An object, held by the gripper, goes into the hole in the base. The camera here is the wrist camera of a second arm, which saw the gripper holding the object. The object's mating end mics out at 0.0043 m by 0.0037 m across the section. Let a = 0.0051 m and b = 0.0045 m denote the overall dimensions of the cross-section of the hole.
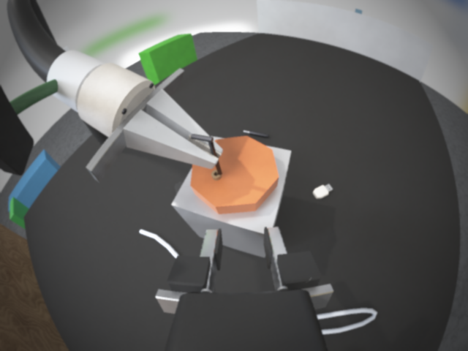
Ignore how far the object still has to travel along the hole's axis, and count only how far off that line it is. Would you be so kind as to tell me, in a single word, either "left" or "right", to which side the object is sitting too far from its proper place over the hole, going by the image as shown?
right
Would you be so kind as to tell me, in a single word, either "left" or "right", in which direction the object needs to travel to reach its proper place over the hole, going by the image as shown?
left
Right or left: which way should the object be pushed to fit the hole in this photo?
It should be pushed to the left.
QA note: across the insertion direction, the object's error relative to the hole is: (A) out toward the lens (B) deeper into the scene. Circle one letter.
A
